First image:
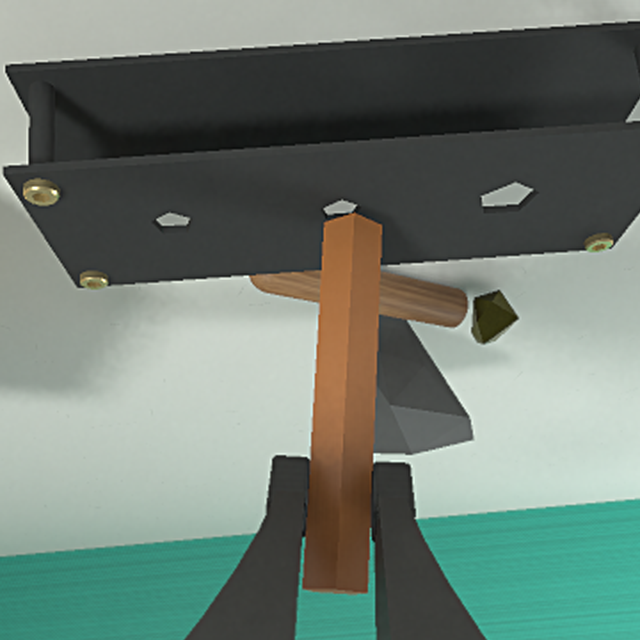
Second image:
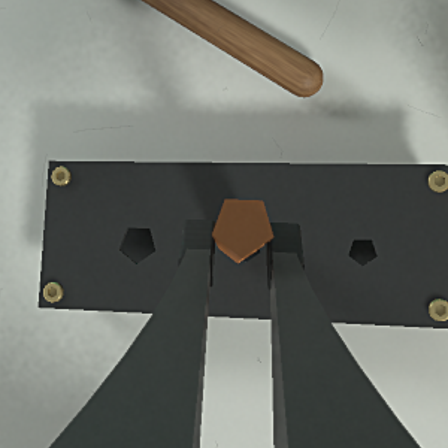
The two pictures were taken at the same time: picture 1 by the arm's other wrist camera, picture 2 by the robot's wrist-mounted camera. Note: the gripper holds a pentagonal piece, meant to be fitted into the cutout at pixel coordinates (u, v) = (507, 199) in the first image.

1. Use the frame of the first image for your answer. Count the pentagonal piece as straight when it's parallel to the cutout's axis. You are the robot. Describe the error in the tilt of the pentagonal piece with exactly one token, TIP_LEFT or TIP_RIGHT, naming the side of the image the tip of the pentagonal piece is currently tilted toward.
TIP_RIGHT

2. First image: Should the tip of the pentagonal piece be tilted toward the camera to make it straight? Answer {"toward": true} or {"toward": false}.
{"toward": true}

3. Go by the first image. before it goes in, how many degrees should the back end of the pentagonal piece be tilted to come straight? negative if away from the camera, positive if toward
-2.1°

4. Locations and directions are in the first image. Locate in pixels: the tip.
[352, 228]

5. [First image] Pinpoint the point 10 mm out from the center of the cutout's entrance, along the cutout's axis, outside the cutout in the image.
[514, 240]

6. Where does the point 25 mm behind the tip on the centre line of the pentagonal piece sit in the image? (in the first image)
[347, 335]

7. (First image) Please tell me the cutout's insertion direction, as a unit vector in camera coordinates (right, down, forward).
[-0.08, -0.96, 0.27]

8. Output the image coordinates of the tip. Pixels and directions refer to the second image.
[238, 242]

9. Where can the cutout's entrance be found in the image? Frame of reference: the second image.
[137, 244]

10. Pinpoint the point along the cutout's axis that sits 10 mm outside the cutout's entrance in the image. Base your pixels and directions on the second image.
[128, 242]

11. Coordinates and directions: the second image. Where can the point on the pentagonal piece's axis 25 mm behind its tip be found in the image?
[239, 238]

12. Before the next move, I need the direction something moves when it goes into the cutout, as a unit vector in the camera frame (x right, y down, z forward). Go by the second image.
[0.17, 0.14, 0.98]

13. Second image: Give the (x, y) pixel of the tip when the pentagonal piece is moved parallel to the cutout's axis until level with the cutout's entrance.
[239, 243]

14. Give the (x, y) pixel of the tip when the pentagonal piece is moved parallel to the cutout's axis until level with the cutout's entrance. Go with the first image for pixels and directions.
[351, 214]

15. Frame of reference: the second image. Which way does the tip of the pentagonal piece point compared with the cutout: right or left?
Left

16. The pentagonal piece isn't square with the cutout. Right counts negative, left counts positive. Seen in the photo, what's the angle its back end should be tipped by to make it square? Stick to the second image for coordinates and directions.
8.0°

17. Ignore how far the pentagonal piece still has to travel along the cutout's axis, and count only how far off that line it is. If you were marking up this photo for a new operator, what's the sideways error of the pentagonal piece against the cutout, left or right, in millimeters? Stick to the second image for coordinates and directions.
Right, 34.2 mm

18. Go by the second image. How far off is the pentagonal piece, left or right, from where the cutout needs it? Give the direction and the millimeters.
34.2 mm right

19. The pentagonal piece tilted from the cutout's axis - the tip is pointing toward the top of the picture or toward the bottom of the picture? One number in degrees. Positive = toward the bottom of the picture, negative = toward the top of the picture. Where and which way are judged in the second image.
-0.7

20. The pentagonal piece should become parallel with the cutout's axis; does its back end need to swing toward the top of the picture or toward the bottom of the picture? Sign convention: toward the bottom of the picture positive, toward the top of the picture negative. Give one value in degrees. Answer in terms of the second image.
-0.7
